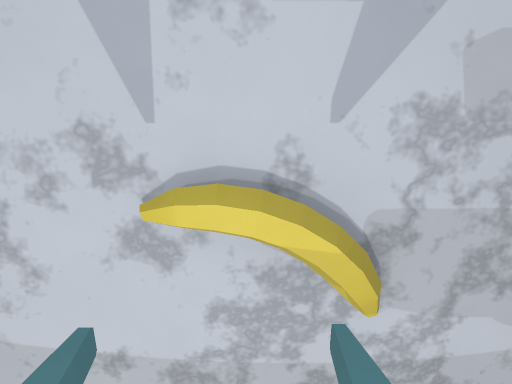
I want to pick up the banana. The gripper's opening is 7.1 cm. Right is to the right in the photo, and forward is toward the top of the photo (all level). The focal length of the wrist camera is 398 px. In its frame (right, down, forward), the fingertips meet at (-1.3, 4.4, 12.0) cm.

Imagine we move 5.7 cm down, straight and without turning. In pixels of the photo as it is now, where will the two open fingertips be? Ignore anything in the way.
(141, 247) and (304, 246)

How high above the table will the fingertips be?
3.7 cm

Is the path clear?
Yes

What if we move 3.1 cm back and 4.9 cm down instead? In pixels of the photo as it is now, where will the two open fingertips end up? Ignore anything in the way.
(143, 318) and (304, 316)
